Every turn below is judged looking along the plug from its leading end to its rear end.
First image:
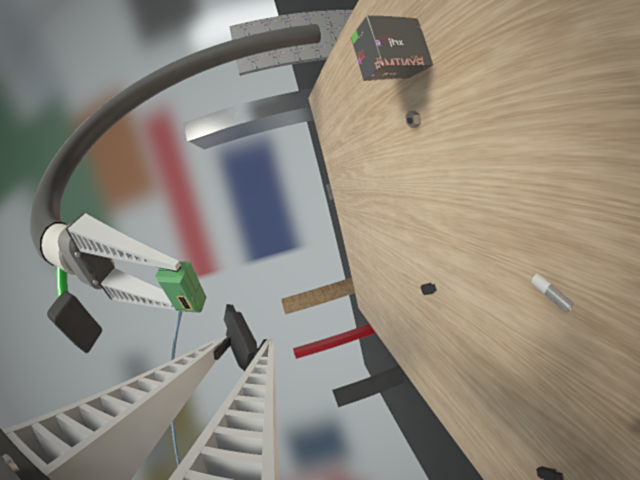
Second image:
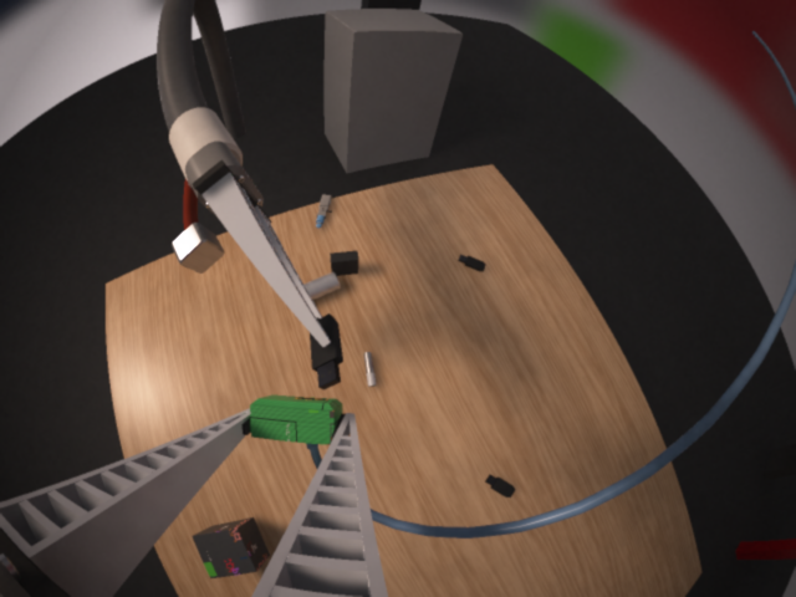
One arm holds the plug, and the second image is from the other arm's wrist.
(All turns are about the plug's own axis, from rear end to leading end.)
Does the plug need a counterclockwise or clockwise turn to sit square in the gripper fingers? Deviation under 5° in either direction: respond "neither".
clockwise
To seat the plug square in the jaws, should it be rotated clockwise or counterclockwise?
clockwise
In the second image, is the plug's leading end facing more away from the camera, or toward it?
toward
